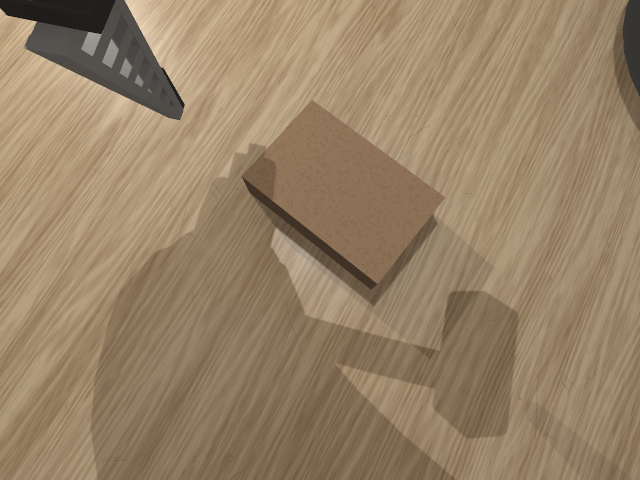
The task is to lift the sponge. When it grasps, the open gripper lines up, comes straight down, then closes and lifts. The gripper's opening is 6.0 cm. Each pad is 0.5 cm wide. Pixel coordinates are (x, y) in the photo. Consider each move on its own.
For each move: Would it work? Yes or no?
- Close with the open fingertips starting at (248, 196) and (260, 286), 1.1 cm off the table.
No
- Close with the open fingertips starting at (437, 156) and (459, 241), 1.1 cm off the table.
No
